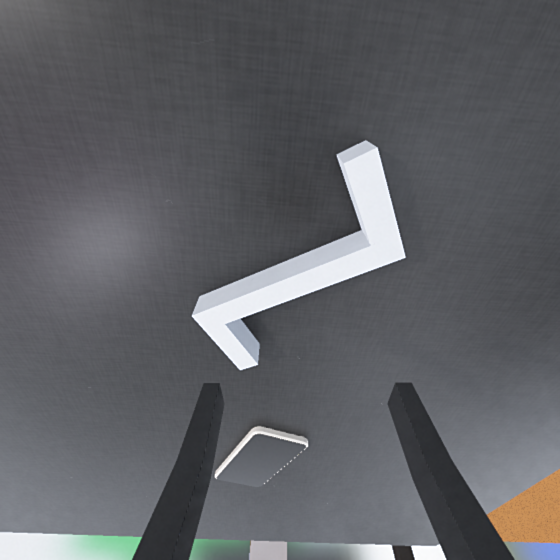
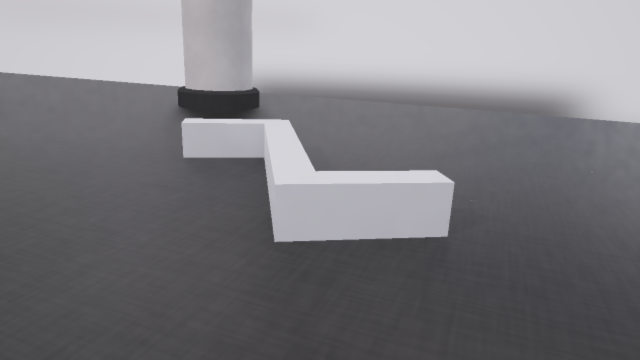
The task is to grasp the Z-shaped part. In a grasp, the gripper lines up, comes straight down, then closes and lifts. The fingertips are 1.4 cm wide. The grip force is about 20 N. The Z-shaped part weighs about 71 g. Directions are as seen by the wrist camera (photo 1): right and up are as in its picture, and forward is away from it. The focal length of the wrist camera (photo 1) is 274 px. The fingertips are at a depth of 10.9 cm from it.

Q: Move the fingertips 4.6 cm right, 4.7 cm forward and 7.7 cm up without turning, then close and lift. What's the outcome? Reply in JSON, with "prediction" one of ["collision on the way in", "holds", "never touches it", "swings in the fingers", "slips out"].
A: {"prediction": "holds"}

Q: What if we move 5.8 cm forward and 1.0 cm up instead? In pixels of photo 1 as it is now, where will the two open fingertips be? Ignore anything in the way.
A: [242, 338] and [352, 337]

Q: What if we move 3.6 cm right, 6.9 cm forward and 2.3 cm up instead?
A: [299, 313] and [403, 313]
